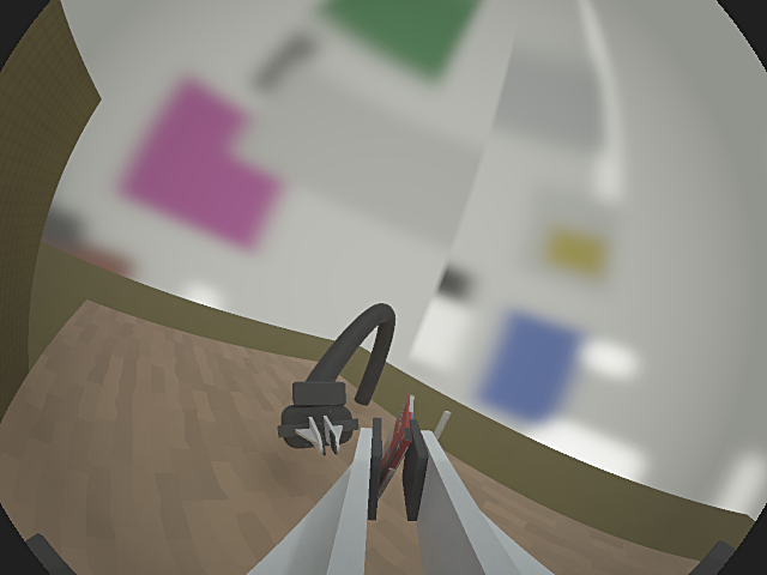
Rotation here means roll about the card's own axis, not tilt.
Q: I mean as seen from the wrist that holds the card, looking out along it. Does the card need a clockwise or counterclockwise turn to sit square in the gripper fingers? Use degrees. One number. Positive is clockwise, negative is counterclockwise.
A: -17
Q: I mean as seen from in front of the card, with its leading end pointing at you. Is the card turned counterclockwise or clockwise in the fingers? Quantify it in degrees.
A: 17 degrees counterclockwise
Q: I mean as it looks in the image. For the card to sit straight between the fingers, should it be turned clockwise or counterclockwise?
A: counterclockwise
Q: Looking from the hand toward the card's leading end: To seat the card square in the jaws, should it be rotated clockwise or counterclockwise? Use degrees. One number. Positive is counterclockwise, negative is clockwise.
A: +17
